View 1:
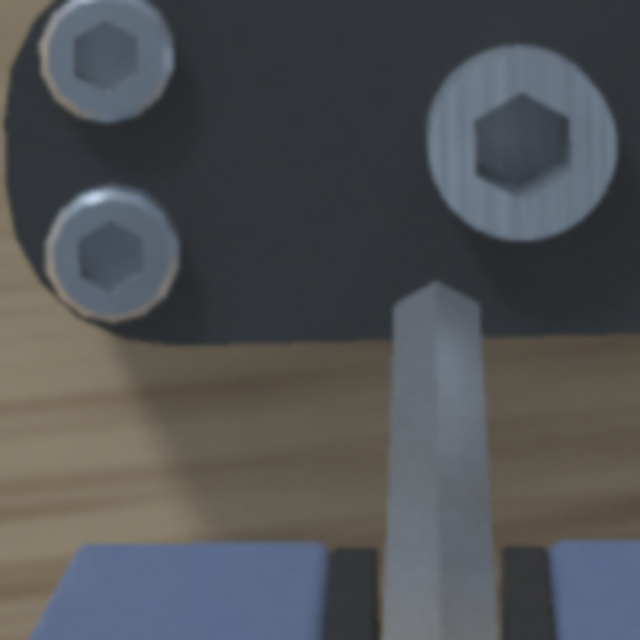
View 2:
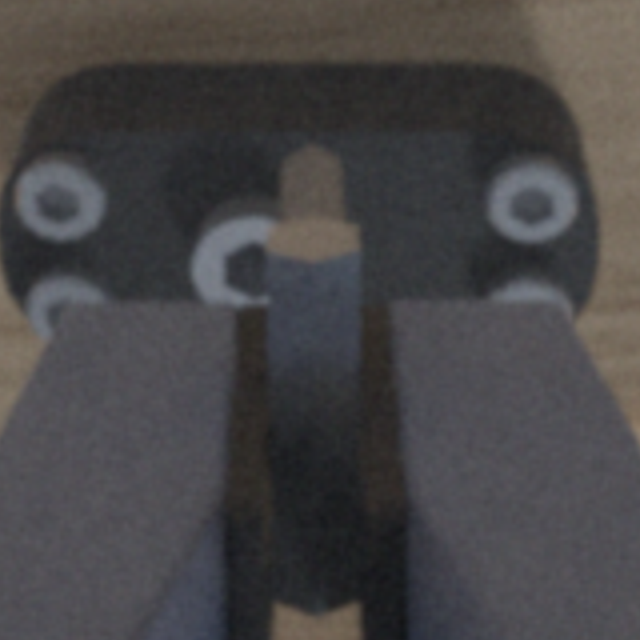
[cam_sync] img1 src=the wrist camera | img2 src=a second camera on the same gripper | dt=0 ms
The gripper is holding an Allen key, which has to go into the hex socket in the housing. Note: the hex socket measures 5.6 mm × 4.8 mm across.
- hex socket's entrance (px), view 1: (522, 146)
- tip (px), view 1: (437, 324)
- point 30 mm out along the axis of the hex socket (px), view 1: (579, 272)
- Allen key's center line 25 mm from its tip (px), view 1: (439, 562)
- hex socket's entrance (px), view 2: (255, 271)
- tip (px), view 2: (311, 174)
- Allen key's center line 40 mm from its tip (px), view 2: (315, 487)
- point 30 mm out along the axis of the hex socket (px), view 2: (224, 570)
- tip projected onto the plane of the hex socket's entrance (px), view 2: (312, 171)
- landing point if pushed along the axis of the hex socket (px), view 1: (436, 322)
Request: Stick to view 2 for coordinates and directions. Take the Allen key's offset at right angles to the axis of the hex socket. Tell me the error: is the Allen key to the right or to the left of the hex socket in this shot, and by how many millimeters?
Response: To the right, 4 millimeters
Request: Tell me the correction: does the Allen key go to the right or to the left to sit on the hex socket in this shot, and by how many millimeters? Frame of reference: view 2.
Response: To the left, 4 millimeters
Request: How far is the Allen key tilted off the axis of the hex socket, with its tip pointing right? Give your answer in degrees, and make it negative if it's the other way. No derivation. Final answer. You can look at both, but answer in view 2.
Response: -1
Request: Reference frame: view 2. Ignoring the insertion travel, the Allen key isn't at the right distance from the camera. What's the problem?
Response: It's too close to the camera.
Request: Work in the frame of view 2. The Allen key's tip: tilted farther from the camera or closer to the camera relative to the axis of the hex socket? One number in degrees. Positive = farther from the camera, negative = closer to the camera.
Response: 9
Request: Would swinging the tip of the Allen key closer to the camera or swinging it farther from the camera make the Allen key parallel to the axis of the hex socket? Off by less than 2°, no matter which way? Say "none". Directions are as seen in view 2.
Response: closer
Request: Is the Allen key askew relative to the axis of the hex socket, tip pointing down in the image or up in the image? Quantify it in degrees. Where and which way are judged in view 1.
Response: up, 9°
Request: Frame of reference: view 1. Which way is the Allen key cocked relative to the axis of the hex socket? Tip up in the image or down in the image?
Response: up
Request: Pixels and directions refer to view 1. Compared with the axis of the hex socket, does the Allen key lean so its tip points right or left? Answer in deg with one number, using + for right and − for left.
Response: 2
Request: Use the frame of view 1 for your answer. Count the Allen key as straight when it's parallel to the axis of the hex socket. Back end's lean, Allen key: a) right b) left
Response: b
